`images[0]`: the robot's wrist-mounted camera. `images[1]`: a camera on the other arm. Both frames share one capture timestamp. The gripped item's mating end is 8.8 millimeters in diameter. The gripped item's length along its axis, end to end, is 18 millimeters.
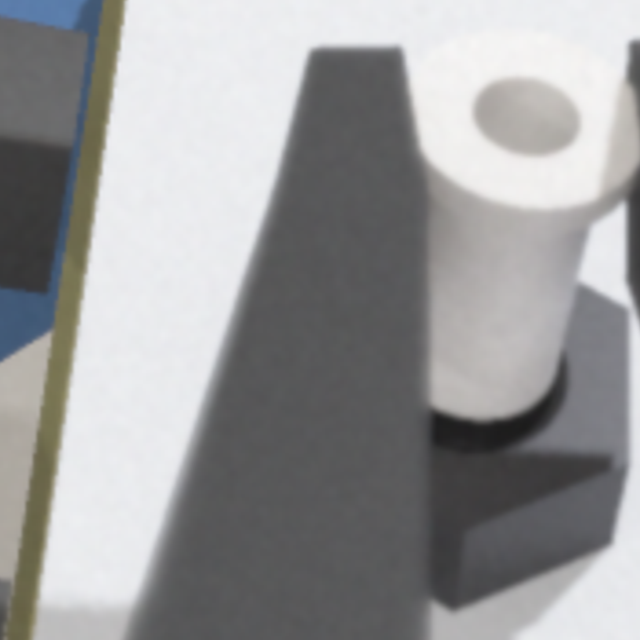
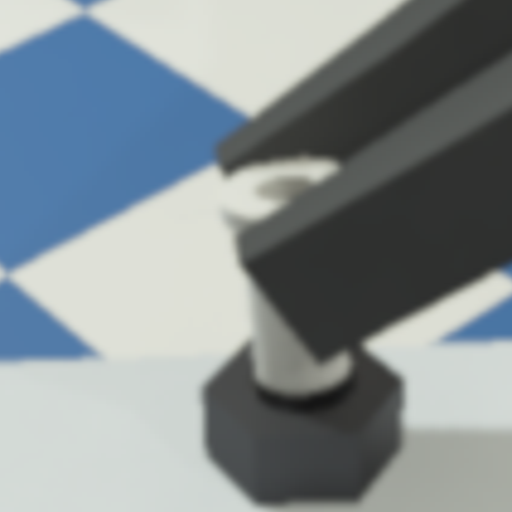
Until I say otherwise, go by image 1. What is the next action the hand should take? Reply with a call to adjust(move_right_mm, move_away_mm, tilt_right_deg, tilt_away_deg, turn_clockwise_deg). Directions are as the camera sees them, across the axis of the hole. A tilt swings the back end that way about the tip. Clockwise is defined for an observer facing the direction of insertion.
adjust(0.1, 0.0, -3, -5, 0)

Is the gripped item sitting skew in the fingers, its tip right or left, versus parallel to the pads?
left

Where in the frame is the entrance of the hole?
(471, 370)

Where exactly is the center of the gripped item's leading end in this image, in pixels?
(473, 351)

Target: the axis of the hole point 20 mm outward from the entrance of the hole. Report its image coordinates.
(507, 135)

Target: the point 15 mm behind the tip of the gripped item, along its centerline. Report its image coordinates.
(516, 159)

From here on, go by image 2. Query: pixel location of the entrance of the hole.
(302, 382)

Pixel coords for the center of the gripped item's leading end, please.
(302, 367)

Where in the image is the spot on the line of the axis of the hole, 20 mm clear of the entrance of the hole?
(302, 189)

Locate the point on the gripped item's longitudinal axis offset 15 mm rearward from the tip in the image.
(288, 221)

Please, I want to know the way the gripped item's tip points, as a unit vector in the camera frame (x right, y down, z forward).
[0.15, 0.79, 0.60]

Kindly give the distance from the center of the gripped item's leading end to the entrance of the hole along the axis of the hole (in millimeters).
2 mm

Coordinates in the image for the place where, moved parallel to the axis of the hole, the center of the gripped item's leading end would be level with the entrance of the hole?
(302, 383)

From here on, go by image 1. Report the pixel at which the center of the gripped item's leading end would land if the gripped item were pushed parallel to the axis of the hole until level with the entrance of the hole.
(470, 369)

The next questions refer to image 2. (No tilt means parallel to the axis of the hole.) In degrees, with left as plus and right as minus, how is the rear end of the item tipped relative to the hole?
+5°

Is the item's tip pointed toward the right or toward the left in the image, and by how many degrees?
Toward the right, 5°
